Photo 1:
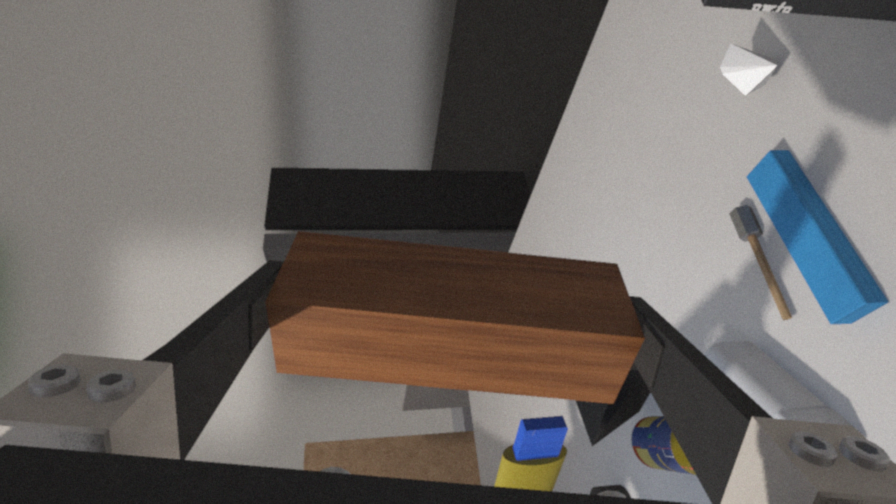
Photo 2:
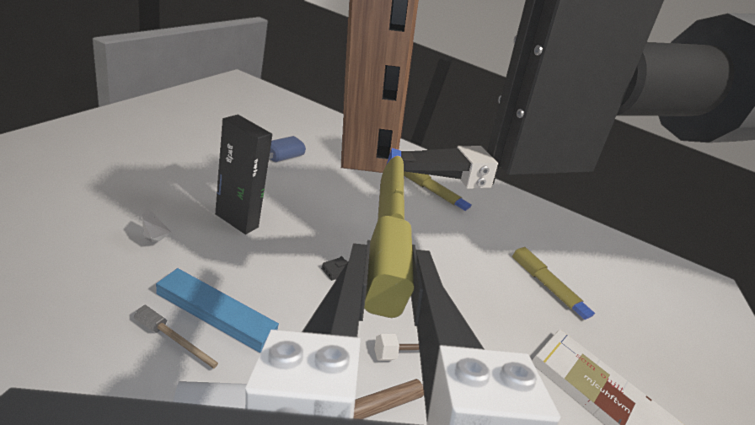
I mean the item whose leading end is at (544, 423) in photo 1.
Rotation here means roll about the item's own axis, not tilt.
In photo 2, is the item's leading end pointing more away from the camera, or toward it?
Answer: away
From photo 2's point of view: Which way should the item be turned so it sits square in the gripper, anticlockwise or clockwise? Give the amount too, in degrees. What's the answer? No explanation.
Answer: 11.0° anticlockwise
